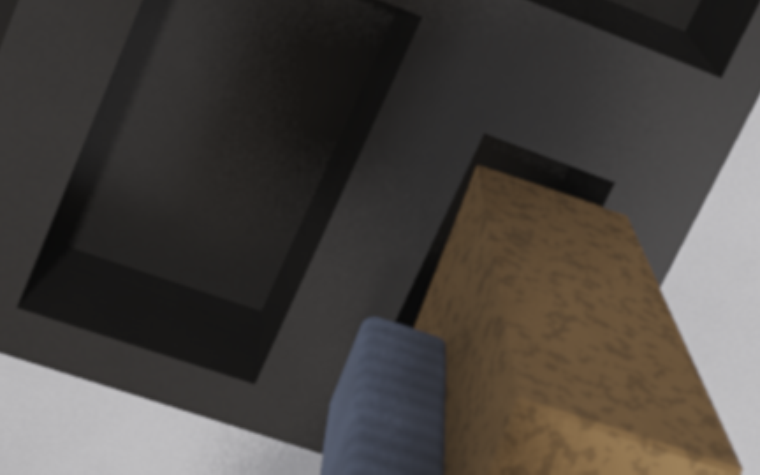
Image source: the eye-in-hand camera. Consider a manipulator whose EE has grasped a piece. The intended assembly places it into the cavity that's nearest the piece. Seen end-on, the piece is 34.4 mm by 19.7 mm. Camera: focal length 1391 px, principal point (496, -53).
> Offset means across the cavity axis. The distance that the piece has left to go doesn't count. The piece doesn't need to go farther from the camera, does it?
Yes, it does.
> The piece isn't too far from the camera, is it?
No, it isn't.
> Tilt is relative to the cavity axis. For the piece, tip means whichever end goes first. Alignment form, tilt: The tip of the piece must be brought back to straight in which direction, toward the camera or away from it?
The tip must be brought back 7° toward the camera.
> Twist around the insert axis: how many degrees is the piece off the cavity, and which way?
3°, counterclockwise
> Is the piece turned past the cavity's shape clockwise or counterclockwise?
counterclockwise
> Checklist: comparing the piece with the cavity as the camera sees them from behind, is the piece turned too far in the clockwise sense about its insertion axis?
No
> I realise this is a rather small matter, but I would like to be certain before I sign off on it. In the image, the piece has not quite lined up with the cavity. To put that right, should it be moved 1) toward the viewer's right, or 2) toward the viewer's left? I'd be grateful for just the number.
1
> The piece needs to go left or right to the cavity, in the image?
Right
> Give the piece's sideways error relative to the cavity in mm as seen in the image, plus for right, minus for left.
-1.0 mm
